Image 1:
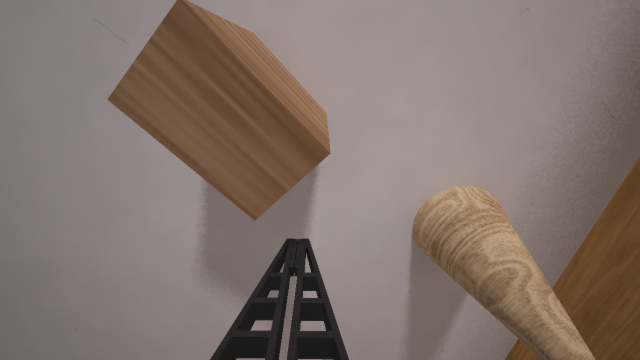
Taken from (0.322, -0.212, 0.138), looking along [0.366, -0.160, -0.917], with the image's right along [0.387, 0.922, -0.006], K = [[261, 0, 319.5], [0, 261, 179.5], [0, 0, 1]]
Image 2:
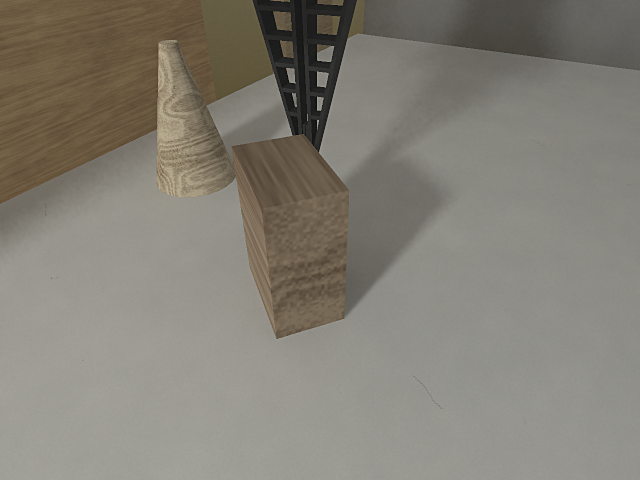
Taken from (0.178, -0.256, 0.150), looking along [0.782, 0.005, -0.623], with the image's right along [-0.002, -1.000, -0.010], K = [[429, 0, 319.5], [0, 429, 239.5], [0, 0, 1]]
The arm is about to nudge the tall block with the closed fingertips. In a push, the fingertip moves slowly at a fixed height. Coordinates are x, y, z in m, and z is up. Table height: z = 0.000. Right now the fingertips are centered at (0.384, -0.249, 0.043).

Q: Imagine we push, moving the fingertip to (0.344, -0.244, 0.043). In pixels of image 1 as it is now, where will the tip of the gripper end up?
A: (265, 160)

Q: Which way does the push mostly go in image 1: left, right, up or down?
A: up

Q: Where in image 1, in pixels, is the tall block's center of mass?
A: (253, 108)

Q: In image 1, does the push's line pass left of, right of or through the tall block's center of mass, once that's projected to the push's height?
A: Through it

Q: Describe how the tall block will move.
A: It slides along with almost no turn.

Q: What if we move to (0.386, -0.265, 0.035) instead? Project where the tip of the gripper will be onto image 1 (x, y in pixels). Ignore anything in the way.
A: (271, 245)

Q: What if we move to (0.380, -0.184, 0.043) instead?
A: (442, 184)
